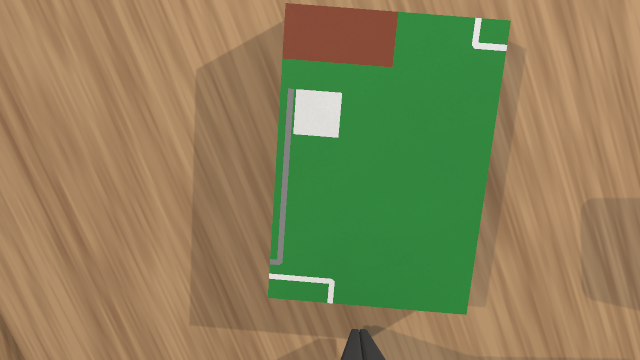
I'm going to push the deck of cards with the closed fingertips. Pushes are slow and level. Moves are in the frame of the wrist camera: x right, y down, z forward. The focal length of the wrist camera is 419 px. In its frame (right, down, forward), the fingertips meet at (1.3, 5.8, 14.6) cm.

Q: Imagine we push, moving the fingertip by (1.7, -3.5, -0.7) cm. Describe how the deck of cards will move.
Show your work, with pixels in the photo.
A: The push goes from (358, 346) to (411, 248).
In the photo, it goes mostly up.
The center of mass is at (378, 164).
The push's line passes right of the center of mass.
Pushing up, right of the center of mass, turns it counterclockwise.
Answer: It slides, and turns counterclockwise by about 15° (seen from above).
